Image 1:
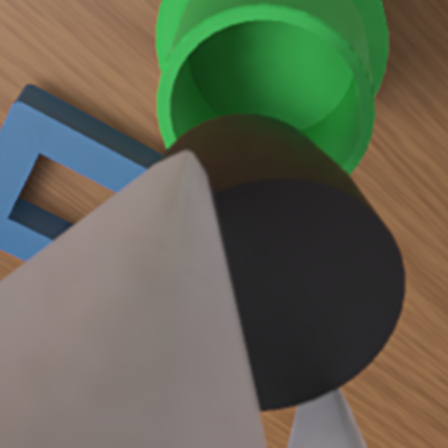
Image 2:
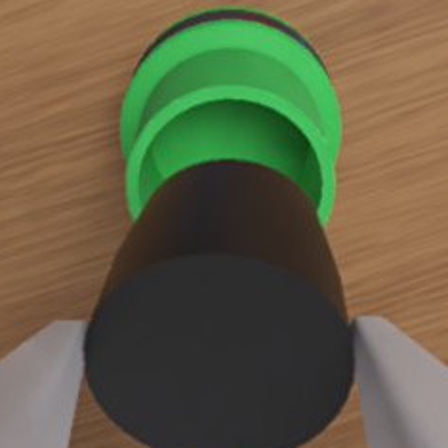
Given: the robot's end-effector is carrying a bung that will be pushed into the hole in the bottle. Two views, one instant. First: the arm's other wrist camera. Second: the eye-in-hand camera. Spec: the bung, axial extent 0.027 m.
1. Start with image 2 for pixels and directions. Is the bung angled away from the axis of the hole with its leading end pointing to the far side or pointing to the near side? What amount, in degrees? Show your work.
If it were straight, the bung would be seen about 24° from end-on
It's seen about 36° from end-on
Its rear end leans 36 - 24 = 12° to the far side, so its leading end points to the near side
So: 12° to the near side
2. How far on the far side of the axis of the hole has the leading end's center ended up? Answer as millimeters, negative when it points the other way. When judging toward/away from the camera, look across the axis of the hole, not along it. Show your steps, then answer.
Image 2: leading end at [230, 237], hole at [230, 187]
Image 1: leading end at [241, 202], hole at [266, 116]
Let g be the gap along the axis, d the offset away from image 2's camera, and s the offset to the right in image 2
s ≈ 0.0 mm
In image 2 it looks 7.5 mm out along the axis: 0.37 g + 0.93 d = 7.5
In image 1 it looks 12.7 mm out along the axis: 0.41 g - 0.49 d - 0.77 s = 12.7
Solving: g = 27.5 mm, d = -2.9 mm
So: -2.9
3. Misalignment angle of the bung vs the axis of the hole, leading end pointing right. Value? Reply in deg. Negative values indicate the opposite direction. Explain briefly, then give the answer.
Leading end at [230, 237]
20 mm back along its center line: [222, 326]
If it were straight, that would be at [230, 301]
The difference has a component of 8.1 px left
At about 7.65 px/mm, that's 8.1 / 7.65 = 1.1 mm
Its rear end leans asin(1.1 / 20) = 3° that way, so its leading end points right
So: 3
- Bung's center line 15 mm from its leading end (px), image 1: [256, 254]
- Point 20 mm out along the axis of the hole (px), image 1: [261, 171]
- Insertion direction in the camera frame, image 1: [0.00, -0.61, 0.79]
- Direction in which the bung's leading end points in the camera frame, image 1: [-0.20, -0.57, 0.79]
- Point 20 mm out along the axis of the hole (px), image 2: [230, 233]
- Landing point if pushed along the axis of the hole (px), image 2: [230, 172]
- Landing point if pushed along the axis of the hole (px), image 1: [251, 122]
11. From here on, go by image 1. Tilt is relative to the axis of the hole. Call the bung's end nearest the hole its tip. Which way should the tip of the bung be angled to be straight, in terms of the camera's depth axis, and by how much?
Toward the camera, 4°
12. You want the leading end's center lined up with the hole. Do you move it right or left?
Right
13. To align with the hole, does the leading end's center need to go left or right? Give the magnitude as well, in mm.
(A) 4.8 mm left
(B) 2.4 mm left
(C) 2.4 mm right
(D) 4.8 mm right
C
